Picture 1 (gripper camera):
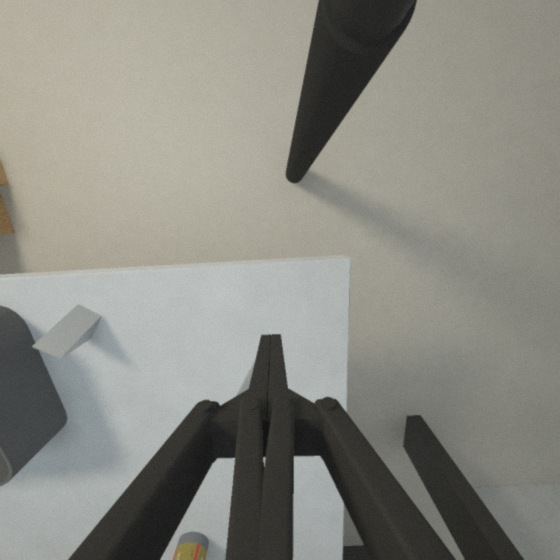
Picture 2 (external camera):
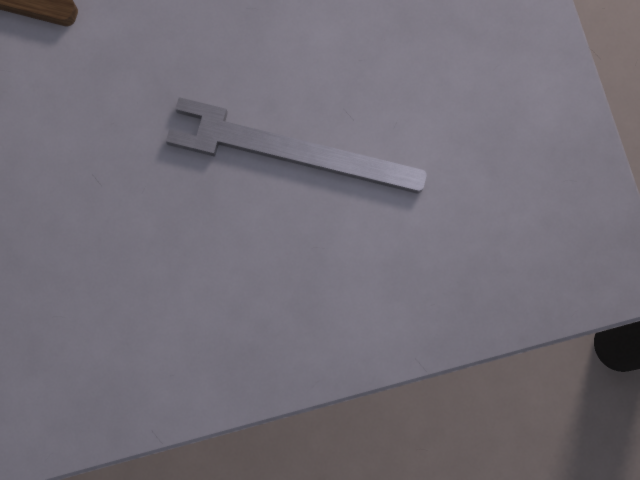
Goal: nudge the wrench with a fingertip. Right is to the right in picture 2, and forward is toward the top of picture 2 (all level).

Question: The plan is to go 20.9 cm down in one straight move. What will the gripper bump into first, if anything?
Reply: The table
